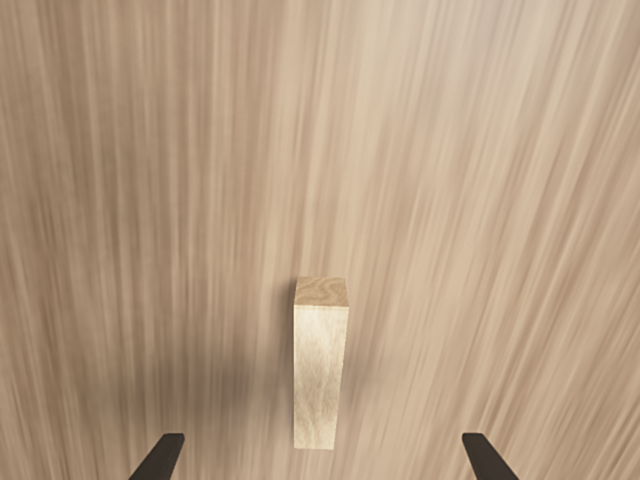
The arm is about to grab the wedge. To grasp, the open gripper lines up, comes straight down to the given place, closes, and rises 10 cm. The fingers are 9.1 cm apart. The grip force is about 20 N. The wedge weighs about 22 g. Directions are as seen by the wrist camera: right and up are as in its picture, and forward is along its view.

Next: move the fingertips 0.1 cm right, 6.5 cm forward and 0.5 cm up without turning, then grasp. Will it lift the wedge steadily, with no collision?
Yes.

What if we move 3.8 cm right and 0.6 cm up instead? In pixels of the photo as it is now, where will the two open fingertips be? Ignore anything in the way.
(300, 418) and (578, 417)

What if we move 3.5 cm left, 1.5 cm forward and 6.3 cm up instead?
(105, 244) and (352, 243)

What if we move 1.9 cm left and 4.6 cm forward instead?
(178, 383) and (379, 382)

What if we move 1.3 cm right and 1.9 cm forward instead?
(237, 411) and (478, 410)
